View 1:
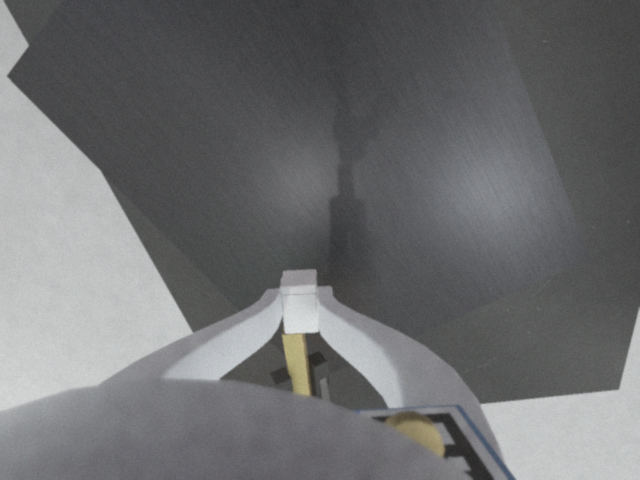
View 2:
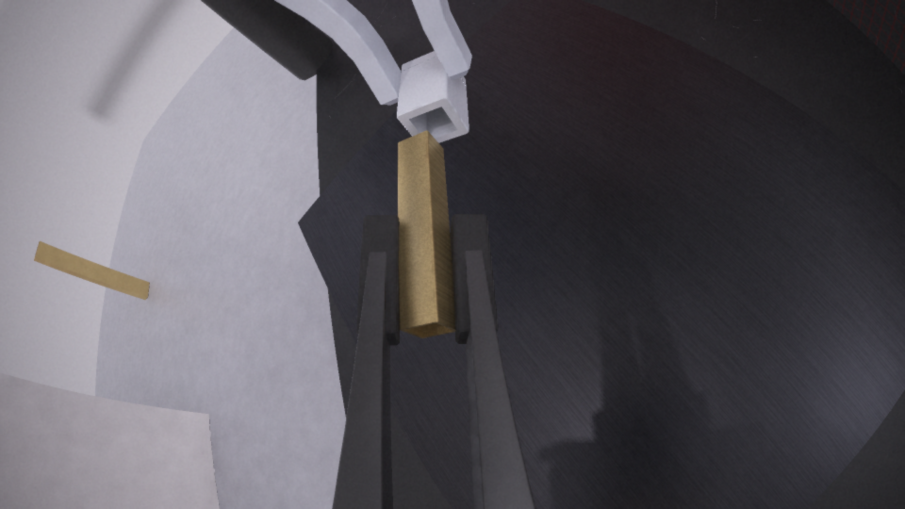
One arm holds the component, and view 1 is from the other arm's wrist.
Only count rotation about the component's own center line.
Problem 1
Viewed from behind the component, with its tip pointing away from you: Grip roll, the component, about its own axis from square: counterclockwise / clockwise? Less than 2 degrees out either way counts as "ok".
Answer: counterclockwise
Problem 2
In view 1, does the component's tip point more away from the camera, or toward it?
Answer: toward
